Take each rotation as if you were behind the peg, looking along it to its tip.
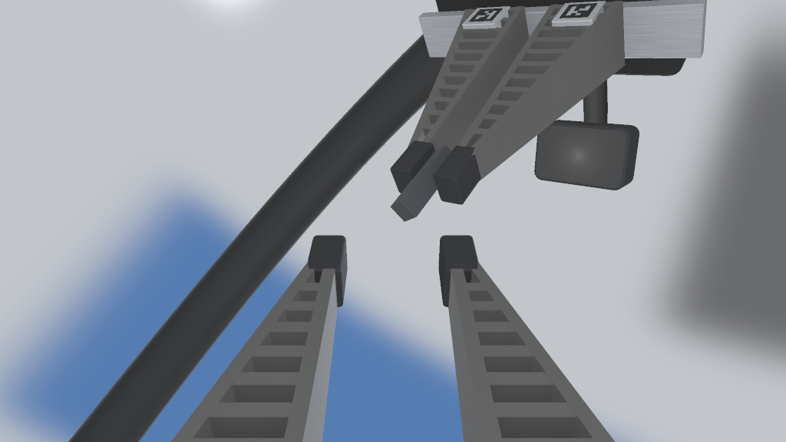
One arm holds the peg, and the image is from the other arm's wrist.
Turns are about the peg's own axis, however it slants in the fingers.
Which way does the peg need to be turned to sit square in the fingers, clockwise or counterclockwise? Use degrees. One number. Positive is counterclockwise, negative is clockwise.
31
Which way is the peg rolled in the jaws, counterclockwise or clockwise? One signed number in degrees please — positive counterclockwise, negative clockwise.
-31
